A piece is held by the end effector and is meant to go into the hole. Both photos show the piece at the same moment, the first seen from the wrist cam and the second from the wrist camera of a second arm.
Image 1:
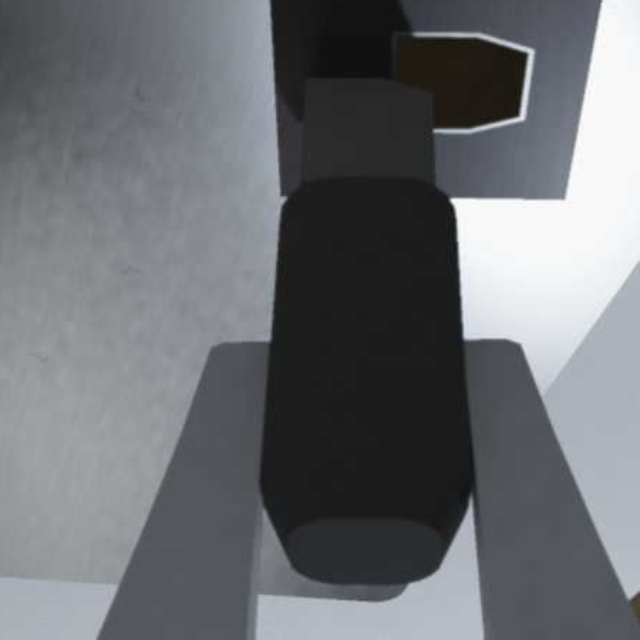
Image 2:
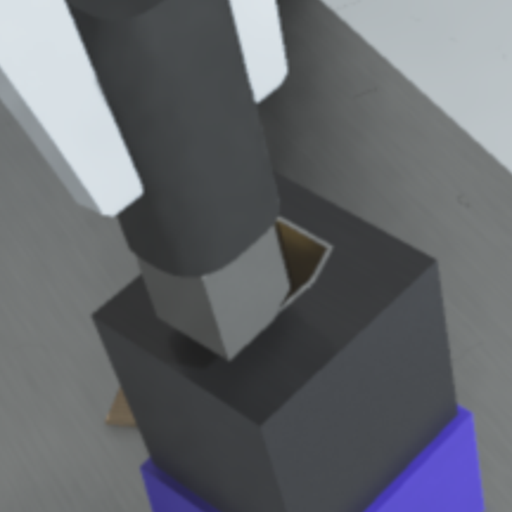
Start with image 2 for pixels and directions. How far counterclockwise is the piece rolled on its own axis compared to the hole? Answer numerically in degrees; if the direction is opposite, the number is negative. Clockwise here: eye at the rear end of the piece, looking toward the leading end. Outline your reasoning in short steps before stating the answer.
Across its leading end, its midline runs from [193, 339] to [264, 275]
Matched to the hole, that would run from [192, 339] to [265, 275]
So it's rolled about 1° counterclockwise
Answer: 1
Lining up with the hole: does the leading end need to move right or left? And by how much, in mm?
Right, 7.0 mm
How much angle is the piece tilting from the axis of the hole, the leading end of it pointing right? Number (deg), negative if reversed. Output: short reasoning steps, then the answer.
Leading end at [229, 306]
50 mm back along its center line: [144, 28]
If it were straight, that would be at [144, 28]
The difference has a component of 0.0 px left
At about 8.64 px/mm, that's 0.0 / 8.64 = 0.0 mm
Its rear end leans asin(0.0 / 50) = 0° that way
Answer: 0
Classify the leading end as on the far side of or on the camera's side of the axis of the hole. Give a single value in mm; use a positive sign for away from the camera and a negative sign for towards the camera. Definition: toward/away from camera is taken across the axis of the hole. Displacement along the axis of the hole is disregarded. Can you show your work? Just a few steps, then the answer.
Image 2: leading end at [229, 306], hole at [267, 264]
Image 1: leading end at [369, 121], hole at [459, 84]
Let g be the gap along the axis, d the offset away from image 2's camera, and s the offset to the right in image 2
s ≈ -7.0 mm
In image 2 it looks -4.5 mm out along the axis: 0.7 g + 0.71 d + 0.02 s = -4.5
In image 1 it looks 3.7 mm out along the axis: 0.67 g - 0.57 d + 0.48 s = 3.7
Solving: g = 2.9 mm, d = -9.0 mm
Answer: -9.0
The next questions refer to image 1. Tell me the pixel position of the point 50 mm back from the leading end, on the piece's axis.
[366, 484]
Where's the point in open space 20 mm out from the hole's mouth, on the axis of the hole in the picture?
[467, 206]
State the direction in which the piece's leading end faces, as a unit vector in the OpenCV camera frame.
[0.01, -0.74, 0.67]
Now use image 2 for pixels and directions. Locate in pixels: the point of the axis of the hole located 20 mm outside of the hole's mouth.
[241, 167]
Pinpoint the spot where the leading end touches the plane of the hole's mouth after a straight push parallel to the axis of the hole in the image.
[233, 319]
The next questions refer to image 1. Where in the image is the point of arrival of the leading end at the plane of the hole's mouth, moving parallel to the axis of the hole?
[369, 104]
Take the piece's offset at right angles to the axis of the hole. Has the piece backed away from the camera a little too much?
Yes
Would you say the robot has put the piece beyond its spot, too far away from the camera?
Yes
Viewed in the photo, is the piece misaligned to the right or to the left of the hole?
Left
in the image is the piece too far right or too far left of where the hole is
too far left
